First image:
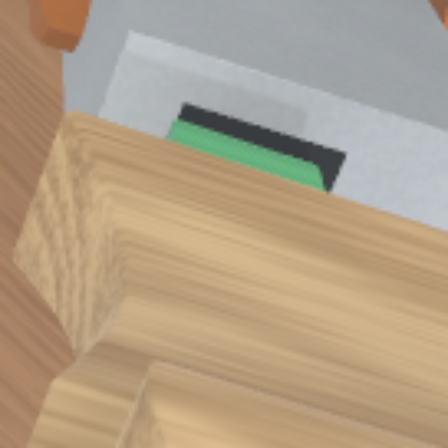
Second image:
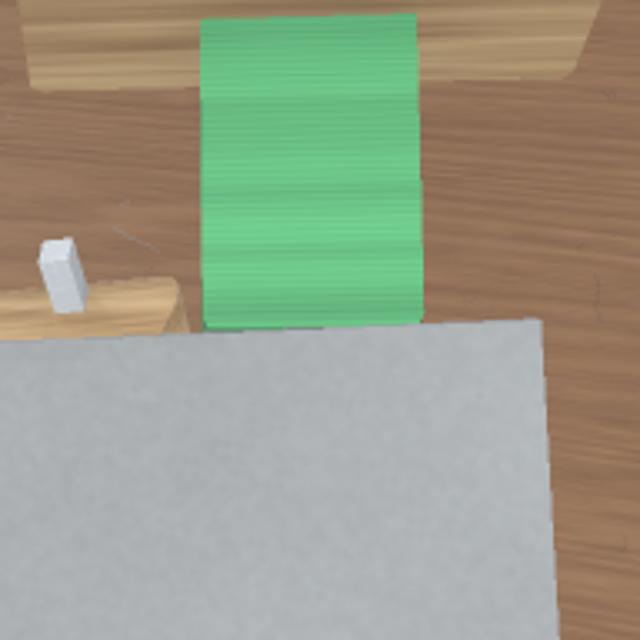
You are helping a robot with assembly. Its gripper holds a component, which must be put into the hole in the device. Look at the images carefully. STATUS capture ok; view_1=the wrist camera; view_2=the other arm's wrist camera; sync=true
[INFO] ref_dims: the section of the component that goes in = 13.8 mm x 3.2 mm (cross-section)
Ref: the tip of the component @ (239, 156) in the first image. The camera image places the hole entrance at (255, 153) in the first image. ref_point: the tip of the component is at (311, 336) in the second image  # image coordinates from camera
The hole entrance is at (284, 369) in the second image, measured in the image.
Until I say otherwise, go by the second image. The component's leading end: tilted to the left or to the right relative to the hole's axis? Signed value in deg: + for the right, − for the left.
-1

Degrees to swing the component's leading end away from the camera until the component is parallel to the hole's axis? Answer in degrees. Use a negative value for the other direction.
1

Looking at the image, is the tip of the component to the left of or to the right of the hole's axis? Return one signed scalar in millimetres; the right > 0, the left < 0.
1.8

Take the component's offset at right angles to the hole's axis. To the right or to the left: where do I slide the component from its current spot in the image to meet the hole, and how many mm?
To the left, 1.8 mm

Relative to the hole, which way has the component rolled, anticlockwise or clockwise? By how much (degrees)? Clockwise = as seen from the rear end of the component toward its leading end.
0°
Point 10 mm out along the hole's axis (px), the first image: (268, 197)
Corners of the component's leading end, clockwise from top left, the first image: (176, 119), (314, 164), (301, 193), (164, 149)
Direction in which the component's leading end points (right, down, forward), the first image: [0.03, -0.51, 0.86]
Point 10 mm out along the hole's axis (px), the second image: (277, 217)
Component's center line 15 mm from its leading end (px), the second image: (307, 112)
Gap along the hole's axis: 2.1 mm
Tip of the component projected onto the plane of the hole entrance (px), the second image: (312, 368)
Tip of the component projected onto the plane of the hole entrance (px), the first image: (236, 148)

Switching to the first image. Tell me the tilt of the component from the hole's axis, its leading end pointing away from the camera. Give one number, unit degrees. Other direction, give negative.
0

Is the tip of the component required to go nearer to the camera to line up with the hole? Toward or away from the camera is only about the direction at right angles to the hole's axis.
No
